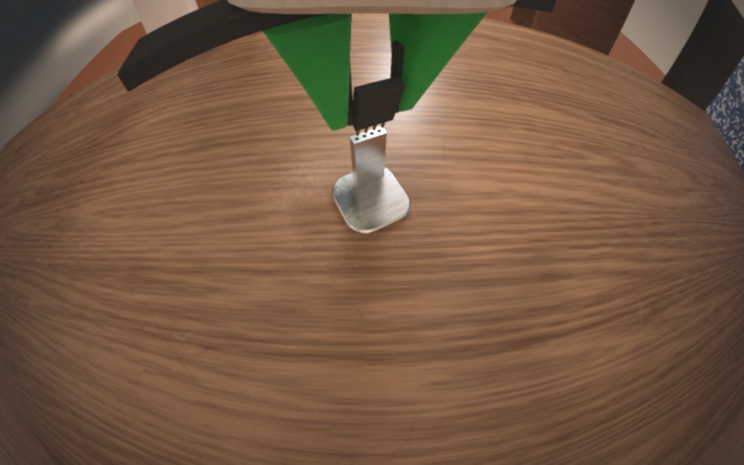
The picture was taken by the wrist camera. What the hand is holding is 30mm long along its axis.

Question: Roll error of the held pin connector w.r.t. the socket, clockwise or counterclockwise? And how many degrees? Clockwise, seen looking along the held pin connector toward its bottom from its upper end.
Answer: 4° clockwise

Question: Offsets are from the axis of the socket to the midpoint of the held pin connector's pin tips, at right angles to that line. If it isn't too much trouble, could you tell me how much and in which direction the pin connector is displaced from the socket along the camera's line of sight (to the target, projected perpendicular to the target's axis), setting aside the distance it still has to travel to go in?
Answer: 4.9 mm toward the camera

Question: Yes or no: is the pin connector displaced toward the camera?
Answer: Yes

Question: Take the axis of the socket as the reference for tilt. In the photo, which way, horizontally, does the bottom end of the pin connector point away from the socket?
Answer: Left

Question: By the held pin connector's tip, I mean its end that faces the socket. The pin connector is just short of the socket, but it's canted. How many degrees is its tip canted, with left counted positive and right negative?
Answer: +6°

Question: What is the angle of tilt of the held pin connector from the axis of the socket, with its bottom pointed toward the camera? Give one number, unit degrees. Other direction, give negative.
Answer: -19

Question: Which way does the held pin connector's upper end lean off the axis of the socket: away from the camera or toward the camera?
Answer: Toward

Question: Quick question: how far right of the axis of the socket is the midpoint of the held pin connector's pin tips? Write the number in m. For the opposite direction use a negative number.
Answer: +0.0007

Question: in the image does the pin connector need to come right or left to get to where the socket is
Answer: left

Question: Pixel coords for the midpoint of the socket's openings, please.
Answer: (368, 134)

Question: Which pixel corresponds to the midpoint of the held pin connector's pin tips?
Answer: (370, 130)

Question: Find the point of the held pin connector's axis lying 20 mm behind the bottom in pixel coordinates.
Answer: (376, 103)

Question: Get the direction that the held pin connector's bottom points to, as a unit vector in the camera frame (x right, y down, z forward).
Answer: [-0.11, 0.12, 0.99]

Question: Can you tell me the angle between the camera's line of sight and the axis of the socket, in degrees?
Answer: 46

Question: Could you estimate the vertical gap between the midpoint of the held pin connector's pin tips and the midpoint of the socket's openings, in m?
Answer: 0.0070

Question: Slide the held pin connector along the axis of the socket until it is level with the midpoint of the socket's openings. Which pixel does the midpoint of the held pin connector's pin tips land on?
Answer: (370, 142)

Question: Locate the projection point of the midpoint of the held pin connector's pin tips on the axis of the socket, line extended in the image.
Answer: (368, 122)

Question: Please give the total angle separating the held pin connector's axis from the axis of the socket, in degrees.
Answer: 20
